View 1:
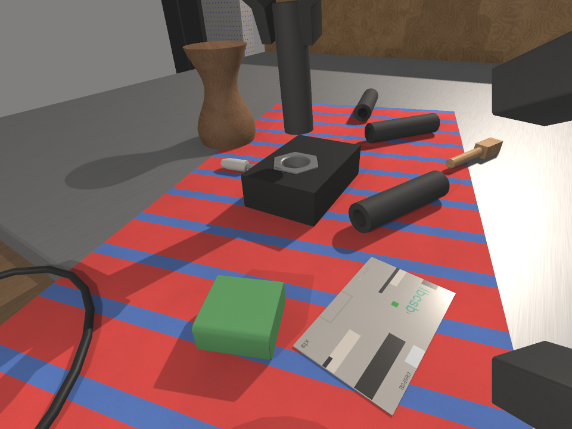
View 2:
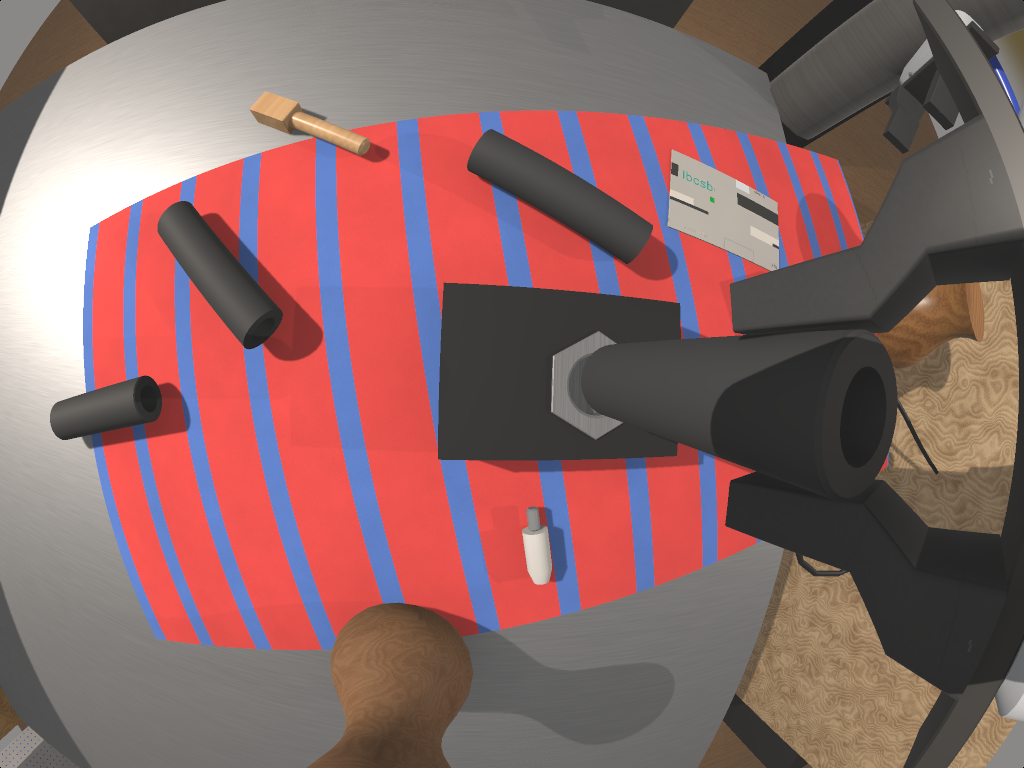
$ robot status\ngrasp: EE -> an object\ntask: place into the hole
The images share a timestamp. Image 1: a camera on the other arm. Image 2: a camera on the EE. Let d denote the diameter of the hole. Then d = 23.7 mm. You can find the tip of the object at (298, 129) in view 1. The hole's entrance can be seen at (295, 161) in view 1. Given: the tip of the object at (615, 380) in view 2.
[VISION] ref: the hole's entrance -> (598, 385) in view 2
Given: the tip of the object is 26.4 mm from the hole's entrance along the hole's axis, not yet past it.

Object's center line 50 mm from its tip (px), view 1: (293, 63)
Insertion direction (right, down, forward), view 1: [0.04, 0.83, 0.56]
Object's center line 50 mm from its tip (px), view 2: (708, 393)
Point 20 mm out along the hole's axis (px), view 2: (619, 385)
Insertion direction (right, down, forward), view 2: [-0.15, 0.00, 0.99]
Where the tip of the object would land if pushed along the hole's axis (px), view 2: (587, 381)
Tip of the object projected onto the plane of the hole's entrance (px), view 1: (299, 159)

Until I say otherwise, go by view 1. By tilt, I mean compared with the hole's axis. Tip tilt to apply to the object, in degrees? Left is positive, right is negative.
+3°

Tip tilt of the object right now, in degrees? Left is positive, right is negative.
-3°

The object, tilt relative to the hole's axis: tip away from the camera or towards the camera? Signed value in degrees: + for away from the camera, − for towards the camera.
-1

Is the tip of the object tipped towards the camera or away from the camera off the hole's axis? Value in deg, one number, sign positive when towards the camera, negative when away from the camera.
1

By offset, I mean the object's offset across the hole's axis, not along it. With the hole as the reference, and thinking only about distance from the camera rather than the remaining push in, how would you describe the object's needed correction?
Closer to the camera

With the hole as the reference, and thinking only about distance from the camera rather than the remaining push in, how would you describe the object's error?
Further from the camera than the target
